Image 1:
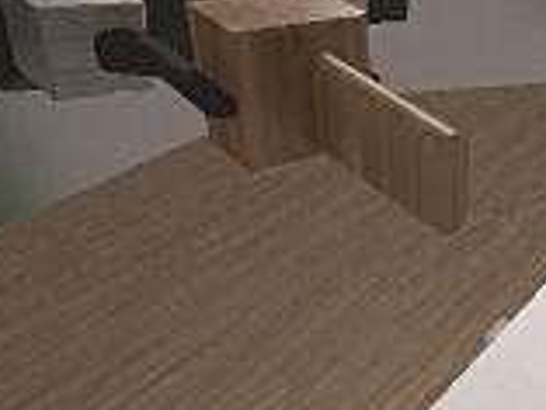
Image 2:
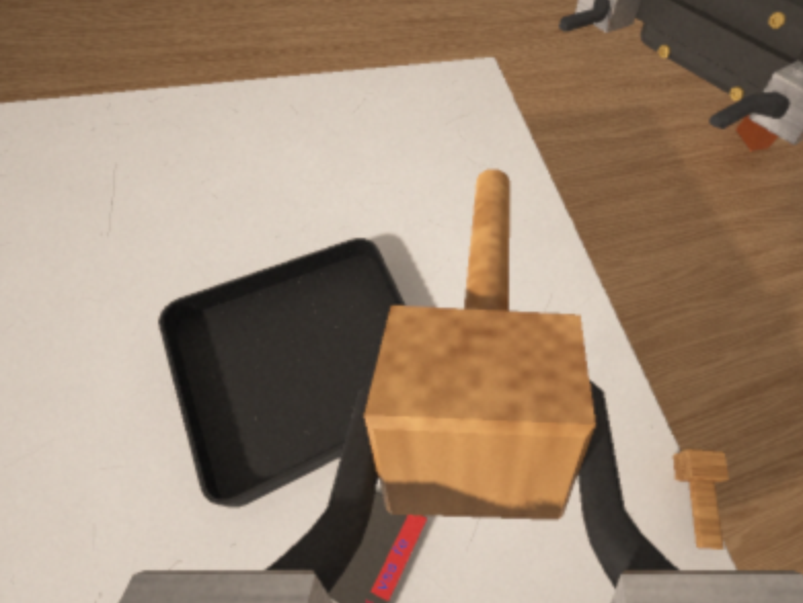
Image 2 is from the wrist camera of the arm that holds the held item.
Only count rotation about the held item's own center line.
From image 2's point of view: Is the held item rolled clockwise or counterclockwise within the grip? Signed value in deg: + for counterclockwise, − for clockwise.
-4
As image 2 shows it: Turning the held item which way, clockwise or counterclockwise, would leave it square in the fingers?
Counterclockwise
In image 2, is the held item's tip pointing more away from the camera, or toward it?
Away
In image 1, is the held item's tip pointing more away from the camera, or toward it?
Toward
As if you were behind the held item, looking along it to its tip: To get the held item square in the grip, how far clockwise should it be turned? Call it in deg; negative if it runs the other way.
-4
